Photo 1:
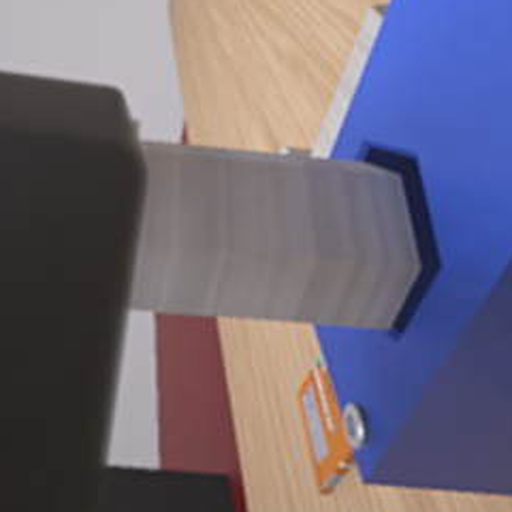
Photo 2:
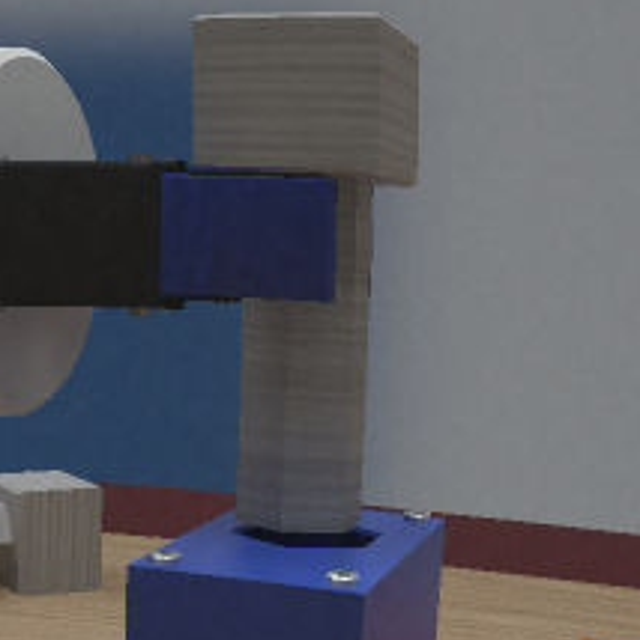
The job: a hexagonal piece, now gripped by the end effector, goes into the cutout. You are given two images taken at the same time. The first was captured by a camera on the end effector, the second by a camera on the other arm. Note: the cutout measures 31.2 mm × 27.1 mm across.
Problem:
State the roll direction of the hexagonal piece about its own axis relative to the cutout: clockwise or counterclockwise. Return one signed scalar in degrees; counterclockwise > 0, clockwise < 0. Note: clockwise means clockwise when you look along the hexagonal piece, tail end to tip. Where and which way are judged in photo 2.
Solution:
0

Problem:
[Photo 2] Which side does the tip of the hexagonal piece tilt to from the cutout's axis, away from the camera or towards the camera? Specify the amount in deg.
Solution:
Towards, 2 degrees
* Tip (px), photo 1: (372, 238)
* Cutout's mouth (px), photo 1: (378, 230)
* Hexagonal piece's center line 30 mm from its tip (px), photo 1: (194, 222)
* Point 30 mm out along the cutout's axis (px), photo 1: (206, 209)
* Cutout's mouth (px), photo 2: (307, 532)
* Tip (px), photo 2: (298, 522)
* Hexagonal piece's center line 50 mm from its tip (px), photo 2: (307, 285)
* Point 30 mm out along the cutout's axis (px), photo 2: (313, 391)
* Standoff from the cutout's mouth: 2.0 mm
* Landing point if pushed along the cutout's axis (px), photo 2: (298, 531)
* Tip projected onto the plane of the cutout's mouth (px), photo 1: (383, 239)
